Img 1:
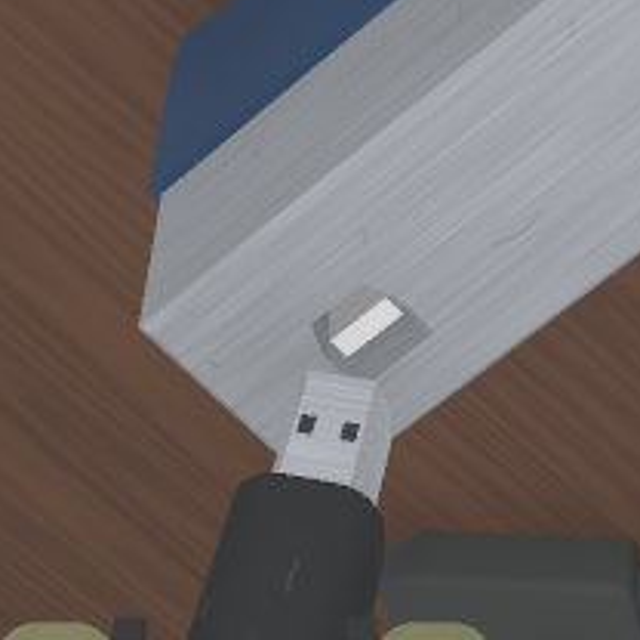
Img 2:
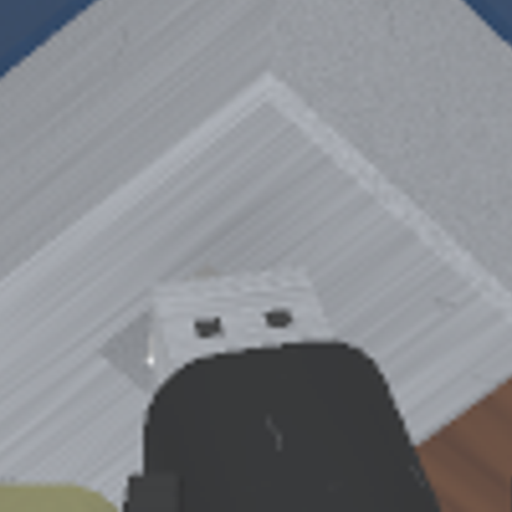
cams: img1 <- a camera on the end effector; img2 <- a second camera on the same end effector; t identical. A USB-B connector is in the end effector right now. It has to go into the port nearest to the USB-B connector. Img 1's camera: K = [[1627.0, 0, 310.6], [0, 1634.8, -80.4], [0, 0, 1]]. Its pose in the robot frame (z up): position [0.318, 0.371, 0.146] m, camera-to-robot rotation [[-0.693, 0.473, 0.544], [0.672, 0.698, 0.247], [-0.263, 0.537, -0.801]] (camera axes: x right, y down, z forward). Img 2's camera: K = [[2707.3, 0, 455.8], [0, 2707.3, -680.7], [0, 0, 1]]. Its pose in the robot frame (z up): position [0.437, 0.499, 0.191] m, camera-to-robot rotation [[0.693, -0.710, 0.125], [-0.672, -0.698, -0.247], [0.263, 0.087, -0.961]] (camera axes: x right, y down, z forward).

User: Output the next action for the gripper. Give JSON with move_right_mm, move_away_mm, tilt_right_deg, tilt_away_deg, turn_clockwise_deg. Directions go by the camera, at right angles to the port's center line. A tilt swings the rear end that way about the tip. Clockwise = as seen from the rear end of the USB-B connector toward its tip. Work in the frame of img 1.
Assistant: {"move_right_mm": 2.1, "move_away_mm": -4.0, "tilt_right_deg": 14, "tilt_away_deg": -13, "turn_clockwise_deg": -42}
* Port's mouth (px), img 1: (366,332)
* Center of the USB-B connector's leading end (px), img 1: (344,403)
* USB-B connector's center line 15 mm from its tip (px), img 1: (302,557)
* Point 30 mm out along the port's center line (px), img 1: (381,587)
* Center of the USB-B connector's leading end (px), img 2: (229,340)
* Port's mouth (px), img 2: (201,350)
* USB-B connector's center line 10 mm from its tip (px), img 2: (260,436)
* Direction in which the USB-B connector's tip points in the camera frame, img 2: [-0.23, -0.10, 0.97]
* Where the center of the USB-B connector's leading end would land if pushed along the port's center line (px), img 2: (235,287)
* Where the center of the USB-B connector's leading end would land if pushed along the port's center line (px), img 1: (343,374)
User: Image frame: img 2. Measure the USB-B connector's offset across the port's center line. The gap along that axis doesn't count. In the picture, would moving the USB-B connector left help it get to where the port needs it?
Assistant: Yes
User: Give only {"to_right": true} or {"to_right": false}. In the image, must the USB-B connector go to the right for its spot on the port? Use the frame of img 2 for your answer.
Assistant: {"to_right": false}
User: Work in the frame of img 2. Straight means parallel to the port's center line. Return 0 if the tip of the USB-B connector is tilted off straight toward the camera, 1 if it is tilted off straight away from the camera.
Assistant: 1
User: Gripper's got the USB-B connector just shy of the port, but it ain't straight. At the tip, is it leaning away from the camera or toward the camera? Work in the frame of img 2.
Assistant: Away
